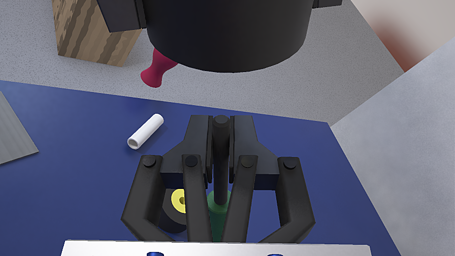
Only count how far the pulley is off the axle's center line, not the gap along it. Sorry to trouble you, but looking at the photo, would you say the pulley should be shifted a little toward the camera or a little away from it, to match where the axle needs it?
away

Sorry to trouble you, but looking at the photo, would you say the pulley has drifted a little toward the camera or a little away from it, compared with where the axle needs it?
toward

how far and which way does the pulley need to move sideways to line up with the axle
1.3 mm left
